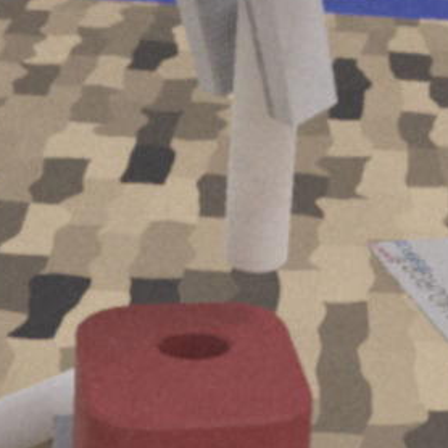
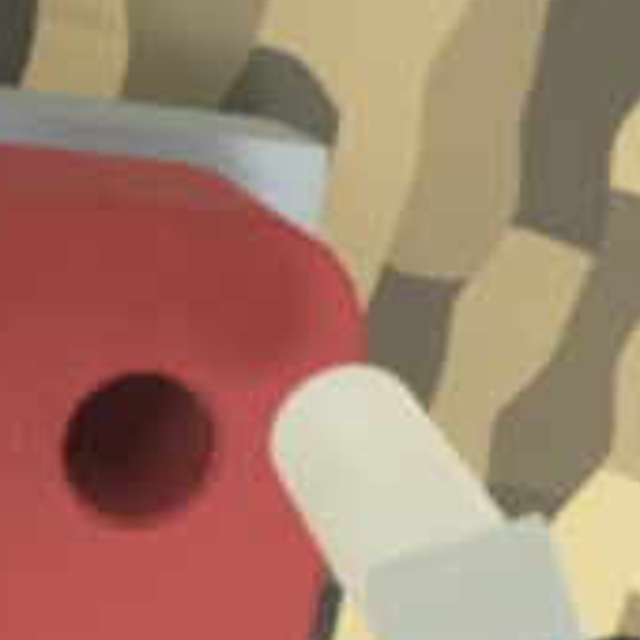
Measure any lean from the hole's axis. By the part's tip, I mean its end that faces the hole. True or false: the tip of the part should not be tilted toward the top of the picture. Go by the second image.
True
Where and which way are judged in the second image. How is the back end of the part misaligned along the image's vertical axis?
Tilted down
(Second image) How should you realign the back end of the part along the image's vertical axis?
Tilt it up
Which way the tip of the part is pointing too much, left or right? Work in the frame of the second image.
It points too much to the right.
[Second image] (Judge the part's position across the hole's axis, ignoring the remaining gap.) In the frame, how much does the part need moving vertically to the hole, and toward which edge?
5.4 mm, toward the bottom edge
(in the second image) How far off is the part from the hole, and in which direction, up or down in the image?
5.4 mm up
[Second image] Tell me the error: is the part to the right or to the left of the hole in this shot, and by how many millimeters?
To the right, 13.3 millimeters
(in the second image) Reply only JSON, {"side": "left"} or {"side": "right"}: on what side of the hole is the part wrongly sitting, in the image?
{"side": "right"}
